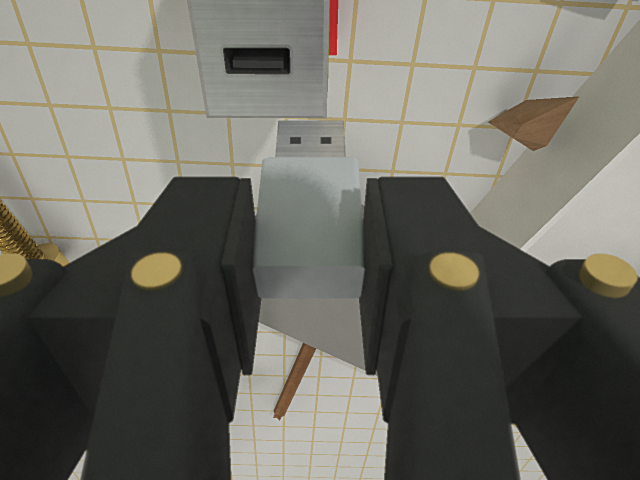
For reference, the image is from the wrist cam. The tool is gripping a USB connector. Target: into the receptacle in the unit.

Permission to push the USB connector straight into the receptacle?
No. Swing the USB connector's tail end 11° closer to the camera, pivoting on its tip. Shift the USB connector 11.6 mm left and 7.1 mm closer to the camera. Then guide it straight in.

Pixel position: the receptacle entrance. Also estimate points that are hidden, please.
(257, 61)

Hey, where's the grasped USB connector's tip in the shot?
(311, 129)

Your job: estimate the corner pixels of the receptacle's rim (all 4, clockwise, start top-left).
(222, 47), (289, 47), (290, 74), (225, 73)

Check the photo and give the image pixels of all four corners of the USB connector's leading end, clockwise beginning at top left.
(277, 119), (344, 119), (342, 139), (279, 139)

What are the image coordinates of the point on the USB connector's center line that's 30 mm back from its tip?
(309, 262)

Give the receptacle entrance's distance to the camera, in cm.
9.3 cm

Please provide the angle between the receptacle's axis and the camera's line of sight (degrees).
21°

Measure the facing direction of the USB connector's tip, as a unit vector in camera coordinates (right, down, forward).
[0.00, -0.79, 0.61]

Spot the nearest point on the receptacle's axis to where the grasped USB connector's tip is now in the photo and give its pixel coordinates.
(251, 82)

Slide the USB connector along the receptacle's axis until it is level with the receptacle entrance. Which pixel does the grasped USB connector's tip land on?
(311, 105)

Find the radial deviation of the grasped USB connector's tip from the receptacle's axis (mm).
13.6 mm

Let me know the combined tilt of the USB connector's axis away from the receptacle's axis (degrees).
11°
